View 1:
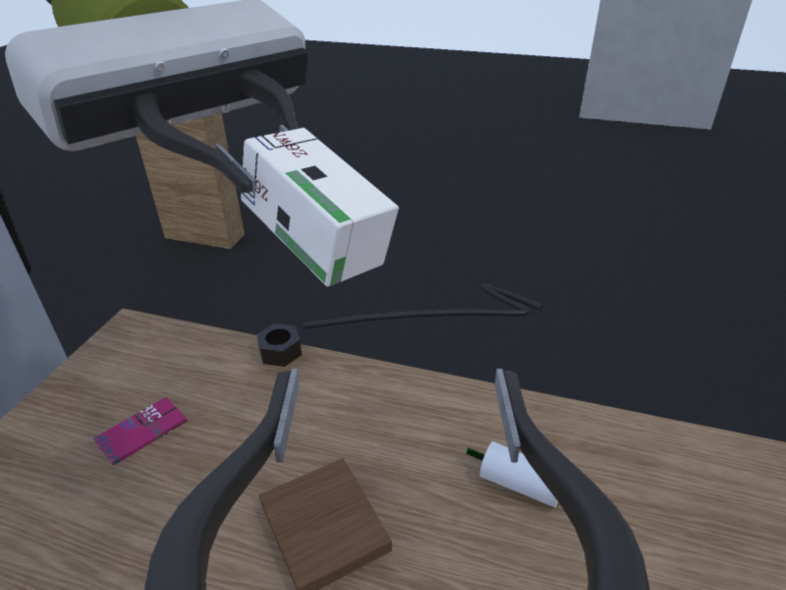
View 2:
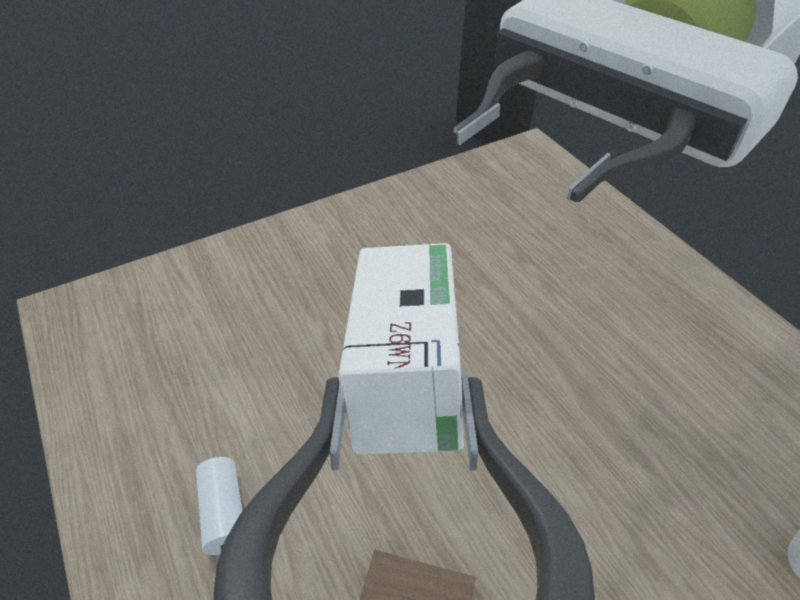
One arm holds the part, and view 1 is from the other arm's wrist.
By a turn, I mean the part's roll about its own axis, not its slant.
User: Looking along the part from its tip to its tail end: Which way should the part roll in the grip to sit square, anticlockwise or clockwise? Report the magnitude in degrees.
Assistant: 4.8° anticlockwise
